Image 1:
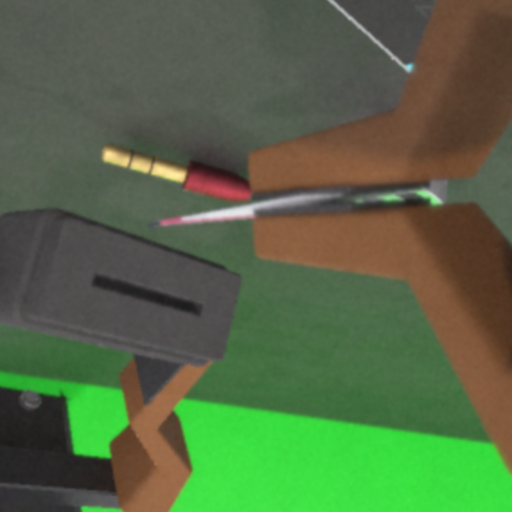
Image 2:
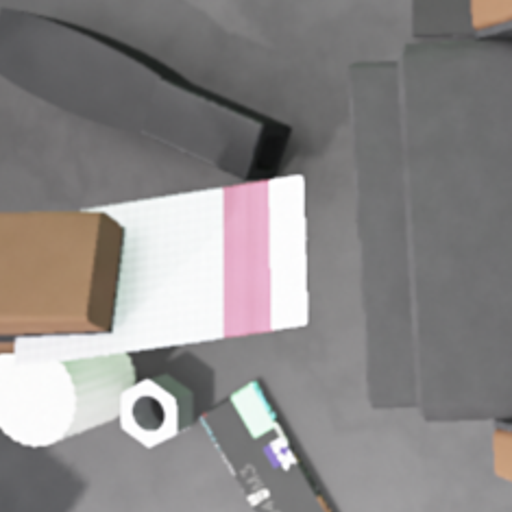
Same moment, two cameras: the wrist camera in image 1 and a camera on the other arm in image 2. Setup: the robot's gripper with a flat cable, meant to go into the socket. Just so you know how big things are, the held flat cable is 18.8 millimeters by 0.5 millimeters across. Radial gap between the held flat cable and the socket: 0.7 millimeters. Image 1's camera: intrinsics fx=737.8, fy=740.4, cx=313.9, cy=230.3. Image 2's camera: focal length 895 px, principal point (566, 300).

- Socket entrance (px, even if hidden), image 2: (375, 237)
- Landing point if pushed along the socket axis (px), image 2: (400, 244)
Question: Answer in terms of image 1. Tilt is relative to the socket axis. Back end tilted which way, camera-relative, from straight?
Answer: Toward the camera.
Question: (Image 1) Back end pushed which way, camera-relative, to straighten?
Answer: Away from the camera.
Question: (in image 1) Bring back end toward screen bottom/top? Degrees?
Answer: Toward screen bottom, 3°
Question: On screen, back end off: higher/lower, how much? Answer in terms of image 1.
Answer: Higher, 3°
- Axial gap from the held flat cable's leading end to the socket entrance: 11.3 mm
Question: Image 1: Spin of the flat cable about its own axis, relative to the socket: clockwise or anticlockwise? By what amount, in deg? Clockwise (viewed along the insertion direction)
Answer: Anticlockwise, 22°
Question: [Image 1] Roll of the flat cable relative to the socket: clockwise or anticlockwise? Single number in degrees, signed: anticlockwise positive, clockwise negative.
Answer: 22
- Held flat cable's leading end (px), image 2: (305, 248)
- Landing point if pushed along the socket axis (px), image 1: (165, 222)
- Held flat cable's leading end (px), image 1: (206, 220)
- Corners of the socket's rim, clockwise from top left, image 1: (96, 272), (204, 304), (201, 315), (92, 284)
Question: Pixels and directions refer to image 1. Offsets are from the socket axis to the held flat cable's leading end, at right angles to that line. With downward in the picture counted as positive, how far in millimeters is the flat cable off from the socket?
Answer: -11.5 mm
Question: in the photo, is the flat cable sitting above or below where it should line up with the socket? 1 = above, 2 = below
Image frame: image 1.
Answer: 1
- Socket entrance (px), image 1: (151, 294)
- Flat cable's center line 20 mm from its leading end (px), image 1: (284, 206)
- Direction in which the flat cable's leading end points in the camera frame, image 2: [0.99, -0.14, -0.06]
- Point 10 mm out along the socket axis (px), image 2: (281, 241)
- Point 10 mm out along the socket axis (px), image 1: (187, 298)
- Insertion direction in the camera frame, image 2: [1.00, -0.04, -0.03]
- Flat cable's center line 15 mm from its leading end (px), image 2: (183, 266)
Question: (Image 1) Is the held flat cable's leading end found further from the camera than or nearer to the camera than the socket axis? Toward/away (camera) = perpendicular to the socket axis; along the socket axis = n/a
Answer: Further
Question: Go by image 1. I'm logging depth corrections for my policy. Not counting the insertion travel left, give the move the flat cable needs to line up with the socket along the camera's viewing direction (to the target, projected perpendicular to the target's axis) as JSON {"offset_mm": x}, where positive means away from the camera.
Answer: {"offset_mm": -2.1}
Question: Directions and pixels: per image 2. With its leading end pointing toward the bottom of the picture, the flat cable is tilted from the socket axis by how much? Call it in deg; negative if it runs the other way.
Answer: -6
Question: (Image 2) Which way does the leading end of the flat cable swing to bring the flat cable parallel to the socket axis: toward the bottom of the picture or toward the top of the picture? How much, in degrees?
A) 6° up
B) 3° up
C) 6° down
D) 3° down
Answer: C
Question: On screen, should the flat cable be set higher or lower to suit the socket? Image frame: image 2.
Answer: higher
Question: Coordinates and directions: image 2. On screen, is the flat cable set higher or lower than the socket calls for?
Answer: lower
